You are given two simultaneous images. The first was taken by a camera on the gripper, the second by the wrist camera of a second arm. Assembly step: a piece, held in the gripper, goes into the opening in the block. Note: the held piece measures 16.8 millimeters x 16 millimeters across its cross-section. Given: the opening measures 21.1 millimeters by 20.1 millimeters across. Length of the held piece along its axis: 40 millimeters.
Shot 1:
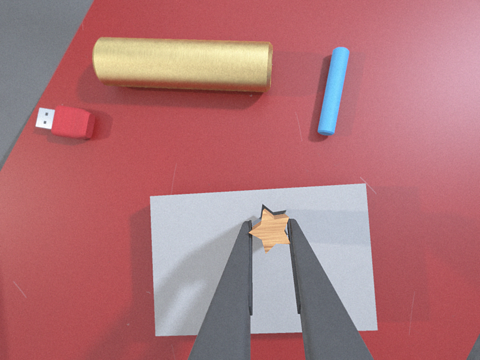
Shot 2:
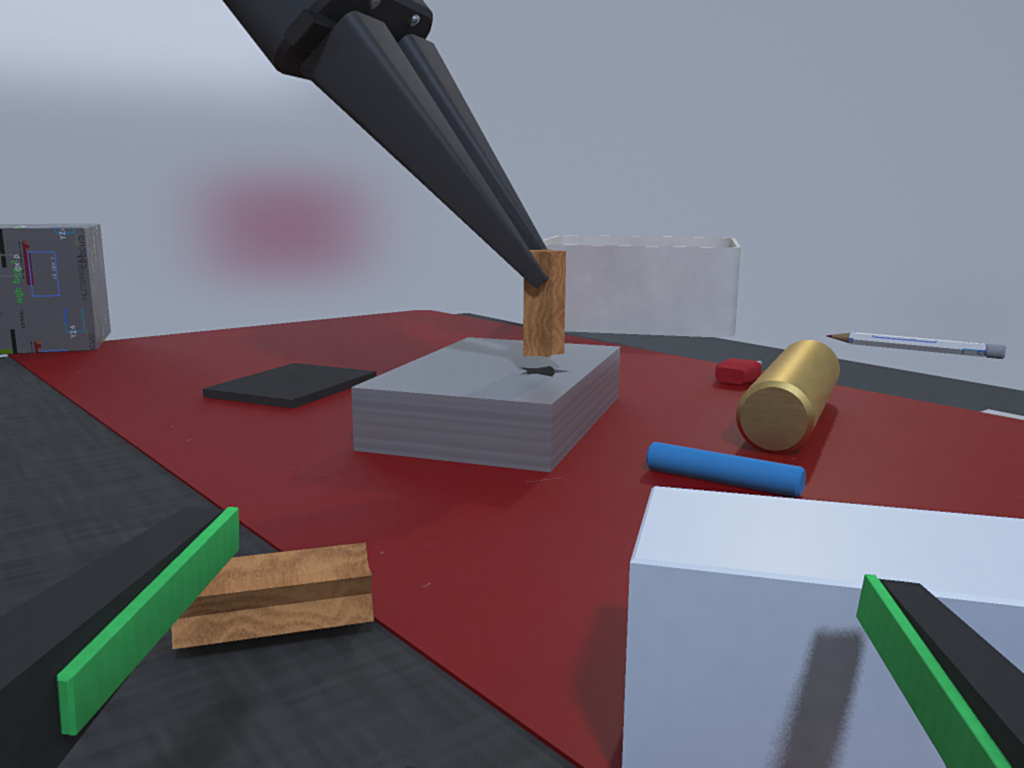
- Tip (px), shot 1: (271, 224)
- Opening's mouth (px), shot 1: (270, 223)
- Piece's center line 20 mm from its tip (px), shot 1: (271, 227)
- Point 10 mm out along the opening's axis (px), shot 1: (270, 224)
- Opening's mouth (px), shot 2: (542, 371)
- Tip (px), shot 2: (541, 353)
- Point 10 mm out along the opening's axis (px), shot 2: (542, 345)
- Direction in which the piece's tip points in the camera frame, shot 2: [-0.01, 0.98, 0.21]
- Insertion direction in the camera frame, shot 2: [-0.01, 0.98, 0.22]
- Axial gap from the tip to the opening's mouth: 7.0 mm
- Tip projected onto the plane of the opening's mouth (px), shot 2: (541, 371)
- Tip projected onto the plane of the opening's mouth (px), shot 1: (271, 224)
